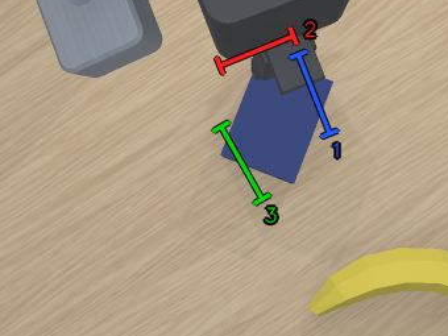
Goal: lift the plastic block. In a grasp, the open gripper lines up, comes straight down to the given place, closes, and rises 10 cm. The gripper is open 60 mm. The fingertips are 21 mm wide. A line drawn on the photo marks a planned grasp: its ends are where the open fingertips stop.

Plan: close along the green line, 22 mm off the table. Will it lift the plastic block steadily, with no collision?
No.
